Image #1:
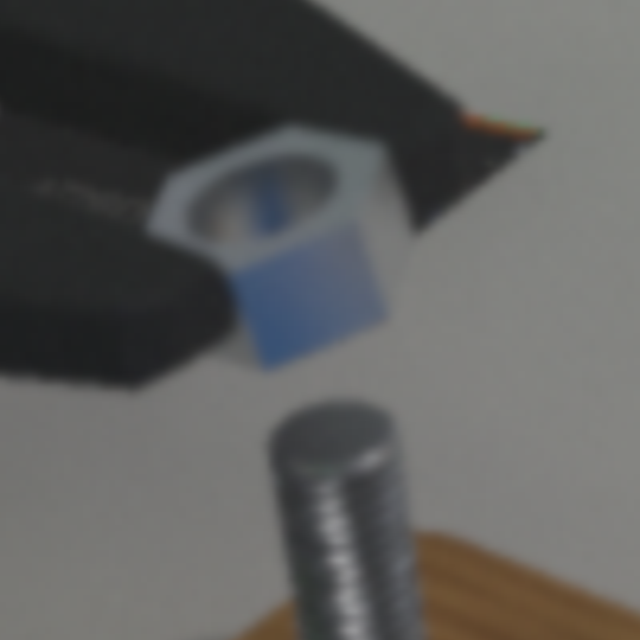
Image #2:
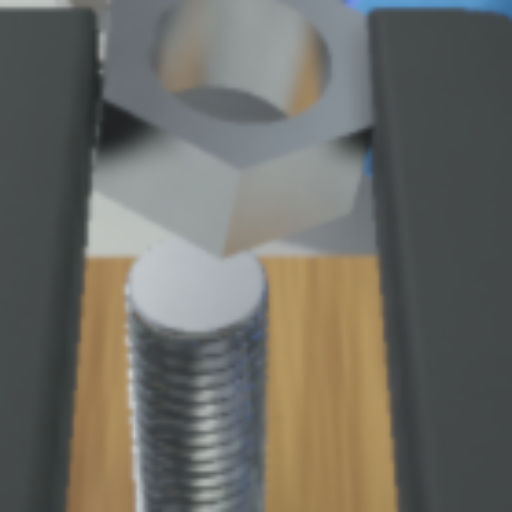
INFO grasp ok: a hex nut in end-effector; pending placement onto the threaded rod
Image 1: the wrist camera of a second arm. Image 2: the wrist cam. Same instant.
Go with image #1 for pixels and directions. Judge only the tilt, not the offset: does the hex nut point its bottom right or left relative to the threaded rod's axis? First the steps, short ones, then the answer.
Bottom at (295, 299)
10 mm back along its center line: (244, 148)
If it were straight, that would be at (273, 140)
The difference has a component of 30.2 px left
At about 18.57 px/mm, that's 30.2 / 18.57 = 1.6 mm
Its upper end leans asin(1.6 / 10) = 9° that way, so its bottom points right
=> right
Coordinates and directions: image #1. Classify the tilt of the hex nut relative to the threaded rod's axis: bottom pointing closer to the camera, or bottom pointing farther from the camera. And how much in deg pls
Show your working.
If it were straight, the hex nut would be seen about 61° from end-on
It's seen about 60° from end-on
Its upper end leans 61 - 60 = 1° closer to the camera, so its bottom points farther from the camera
=> farther, 1°
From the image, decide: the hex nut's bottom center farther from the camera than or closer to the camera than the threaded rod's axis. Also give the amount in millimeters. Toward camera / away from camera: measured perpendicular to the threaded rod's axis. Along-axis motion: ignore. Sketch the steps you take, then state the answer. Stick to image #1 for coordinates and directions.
Image #1: bottom at (295, 299), threaded rod at (332, 432)
Image #2: bottom at (221, 149), threaded rod at (196, 281)
Let g be the gap along the axis, d the offset away from image #1's camera, and s the offset to the right in image #1
s ≈ -1.0 mm
In image #1 it looks 7.7 mm out along the axis: 0.85 g + 0.53 d = 7.7
In image #2 it looks 6.6 mm out along the axis: 0.69 g - 0.52 d + 0.5 s = 6.6
Solving: g = 9.6 mm, d = -0.9 mm
=> closer, 0.9 mm
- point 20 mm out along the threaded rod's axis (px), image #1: (290, 124)
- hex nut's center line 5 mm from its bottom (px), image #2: (235, 81)
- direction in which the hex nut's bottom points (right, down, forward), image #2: [-0.14, 0.66, 0.74]
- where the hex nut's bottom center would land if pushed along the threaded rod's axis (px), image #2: (222, 281)
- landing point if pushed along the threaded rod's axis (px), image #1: (316, 443)
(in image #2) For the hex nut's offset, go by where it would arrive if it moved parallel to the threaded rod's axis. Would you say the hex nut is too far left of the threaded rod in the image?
No
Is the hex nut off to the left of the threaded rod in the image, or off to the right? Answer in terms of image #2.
It's off to the right.
